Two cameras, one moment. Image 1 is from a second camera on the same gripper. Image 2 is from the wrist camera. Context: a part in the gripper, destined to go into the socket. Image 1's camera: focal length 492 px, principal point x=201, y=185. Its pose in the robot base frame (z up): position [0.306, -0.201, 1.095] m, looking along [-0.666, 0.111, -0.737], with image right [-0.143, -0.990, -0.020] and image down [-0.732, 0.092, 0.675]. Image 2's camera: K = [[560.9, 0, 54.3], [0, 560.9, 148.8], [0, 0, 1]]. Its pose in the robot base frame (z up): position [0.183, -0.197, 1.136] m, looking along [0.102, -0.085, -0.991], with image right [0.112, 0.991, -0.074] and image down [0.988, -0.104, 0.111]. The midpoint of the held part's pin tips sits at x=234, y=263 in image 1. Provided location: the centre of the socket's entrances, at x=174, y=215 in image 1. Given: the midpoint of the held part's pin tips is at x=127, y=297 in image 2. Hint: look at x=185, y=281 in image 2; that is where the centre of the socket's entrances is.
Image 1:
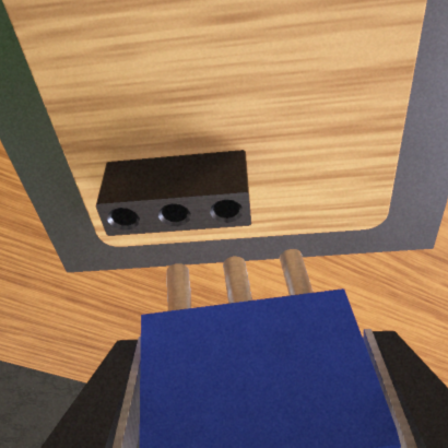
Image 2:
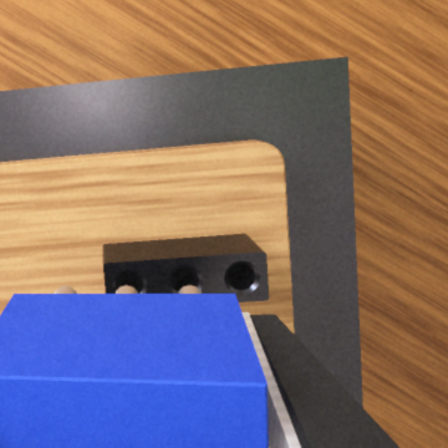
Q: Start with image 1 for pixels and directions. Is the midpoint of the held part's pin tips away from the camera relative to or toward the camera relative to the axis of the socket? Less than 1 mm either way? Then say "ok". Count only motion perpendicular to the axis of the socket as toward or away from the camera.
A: ok
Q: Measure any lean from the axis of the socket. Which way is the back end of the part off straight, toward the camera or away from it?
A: Toward the camera, by 2°.
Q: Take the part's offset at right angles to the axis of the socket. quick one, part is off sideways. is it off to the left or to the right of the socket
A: to the right
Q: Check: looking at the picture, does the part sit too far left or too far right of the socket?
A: Too far right
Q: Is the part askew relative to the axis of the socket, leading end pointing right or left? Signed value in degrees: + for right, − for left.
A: -6
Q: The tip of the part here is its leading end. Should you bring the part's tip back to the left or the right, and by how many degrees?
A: The right, 6°
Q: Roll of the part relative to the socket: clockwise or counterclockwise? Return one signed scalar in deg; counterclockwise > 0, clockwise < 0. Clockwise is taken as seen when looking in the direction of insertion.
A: -2
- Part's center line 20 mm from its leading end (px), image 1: x=248, y=349
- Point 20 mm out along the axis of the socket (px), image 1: x=168, y=287
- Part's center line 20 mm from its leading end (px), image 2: x=120, y=346
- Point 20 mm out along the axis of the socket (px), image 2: x=202, y=319
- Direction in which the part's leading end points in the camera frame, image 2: [0.18, -0.14, 0.98]
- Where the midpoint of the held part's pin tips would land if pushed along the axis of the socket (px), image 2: x=123, y=274
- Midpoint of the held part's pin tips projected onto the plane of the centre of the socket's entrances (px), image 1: x=232, y=218
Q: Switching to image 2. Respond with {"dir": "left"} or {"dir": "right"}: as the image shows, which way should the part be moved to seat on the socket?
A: {"dir": "right"}
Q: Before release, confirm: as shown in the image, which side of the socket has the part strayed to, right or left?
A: Left
